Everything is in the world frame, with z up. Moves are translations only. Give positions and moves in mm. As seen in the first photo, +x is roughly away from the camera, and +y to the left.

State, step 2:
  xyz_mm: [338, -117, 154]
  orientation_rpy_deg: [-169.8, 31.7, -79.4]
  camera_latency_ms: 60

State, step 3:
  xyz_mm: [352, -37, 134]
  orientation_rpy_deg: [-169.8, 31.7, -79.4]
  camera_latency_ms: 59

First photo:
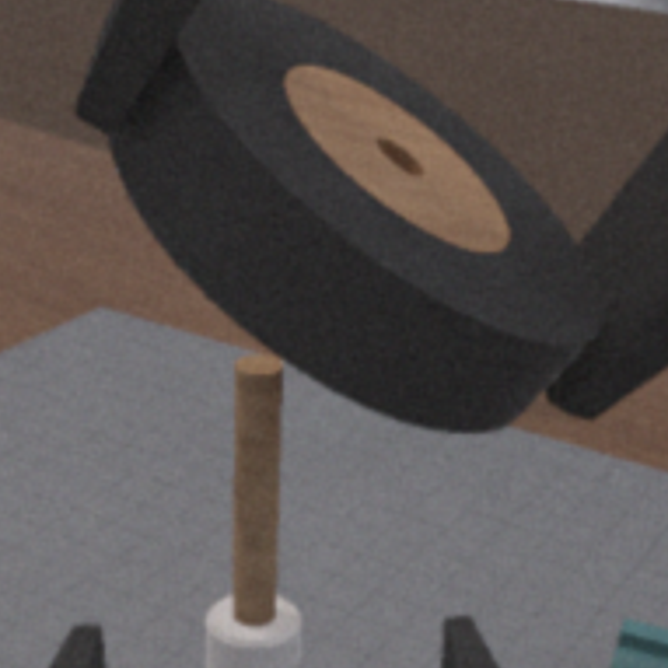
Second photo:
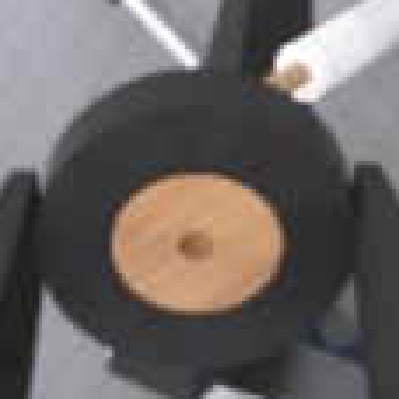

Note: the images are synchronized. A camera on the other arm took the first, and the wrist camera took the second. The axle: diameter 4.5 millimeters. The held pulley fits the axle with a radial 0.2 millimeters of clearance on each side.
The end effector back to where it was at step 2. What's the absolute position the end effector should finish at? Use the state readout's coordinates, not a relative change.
[338, -117, 154]

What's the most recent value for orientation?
[-169.8, 31.7, -79.4]
